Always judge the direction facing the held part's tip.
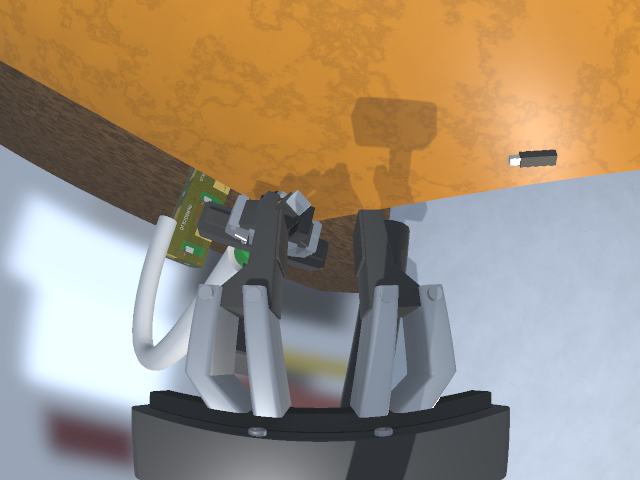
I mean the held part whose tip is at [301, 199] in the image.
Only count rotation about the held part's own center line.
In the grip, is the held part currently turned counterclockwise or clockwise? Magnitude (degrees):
clockwise, 30 degrees
